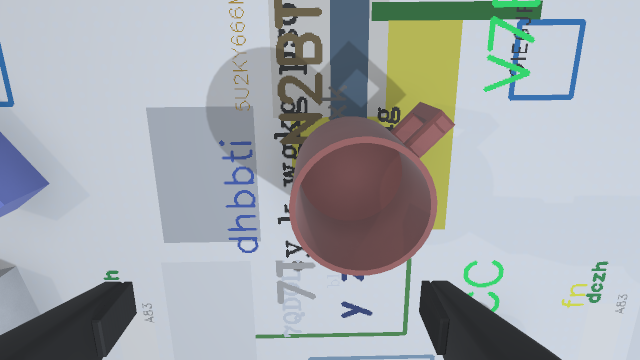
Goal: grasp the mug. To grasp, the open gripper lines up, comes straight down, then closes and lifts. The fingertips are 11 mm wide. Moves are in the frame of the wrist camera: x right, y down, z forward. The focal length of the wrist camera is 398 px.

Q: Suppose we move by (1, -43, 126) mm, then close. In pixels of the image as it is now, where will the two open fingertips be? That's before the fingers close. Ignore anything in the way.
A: (233, 165) and (369, 165)

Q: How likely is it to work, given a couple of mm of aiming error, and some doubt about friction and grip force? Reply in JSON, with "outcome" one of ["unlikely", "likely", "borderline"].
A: {"outcome": "likely"}

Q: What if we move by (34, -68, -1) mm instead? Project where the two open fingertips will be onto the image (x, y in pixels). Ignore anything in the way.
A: (250, 62) and (534, 64)

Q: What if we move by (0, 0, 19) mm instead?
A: (161, 280) and (405, 279)

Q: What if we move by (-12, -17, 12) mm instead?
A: (115, 231) and (373, 231)
